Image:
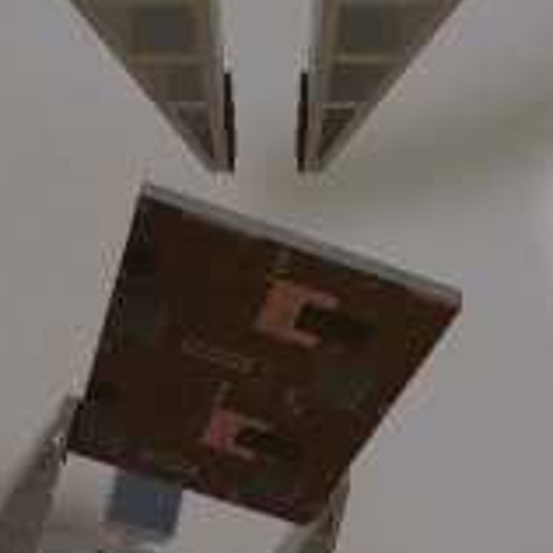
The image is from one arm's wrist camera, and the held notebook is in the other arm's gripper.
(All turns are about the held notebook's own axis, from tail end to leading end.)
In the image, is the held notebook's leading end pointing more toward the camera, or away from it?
toward

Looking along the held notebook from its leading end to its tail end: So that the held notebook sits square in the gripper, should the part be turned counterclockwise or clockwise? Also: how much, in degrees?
counterclockwise, 5°

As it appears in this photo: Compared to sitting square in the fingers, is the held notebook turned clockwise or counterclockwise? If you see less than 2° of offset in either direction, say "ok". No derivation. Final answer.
clockwise

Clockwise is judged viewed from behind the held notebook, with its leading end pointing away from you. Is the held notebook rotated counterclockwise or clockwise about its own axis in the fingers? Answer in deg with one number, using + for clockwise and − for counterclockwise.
-5

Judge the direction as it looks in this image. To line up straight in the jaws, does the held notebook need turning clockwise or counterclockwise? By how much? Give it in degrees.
counterclockwise, 5°
